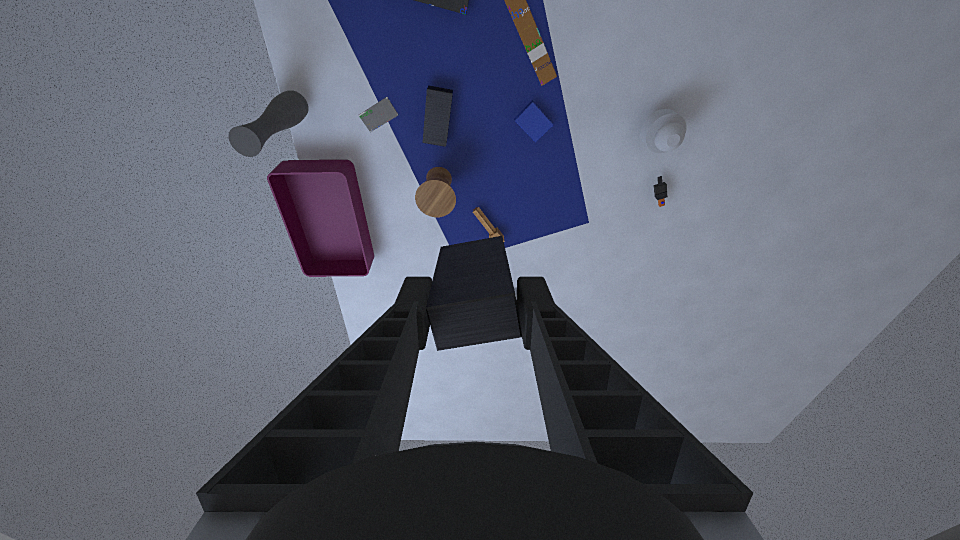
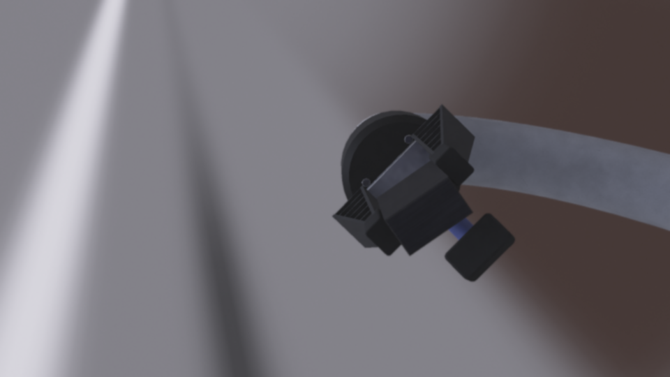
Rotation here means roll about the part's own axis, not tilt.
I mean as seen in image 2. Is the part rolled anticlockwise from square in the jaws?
no

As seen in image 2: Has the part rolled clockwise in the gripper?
yes

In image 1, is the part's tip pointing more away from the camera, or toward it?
away

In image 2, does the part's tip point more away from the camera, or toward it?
toward

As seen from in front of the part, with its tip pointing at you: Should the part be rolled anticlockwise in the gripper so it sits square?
yes

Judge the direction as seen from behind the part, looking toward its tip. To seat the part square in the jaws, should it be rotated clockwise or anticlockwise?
clockwise
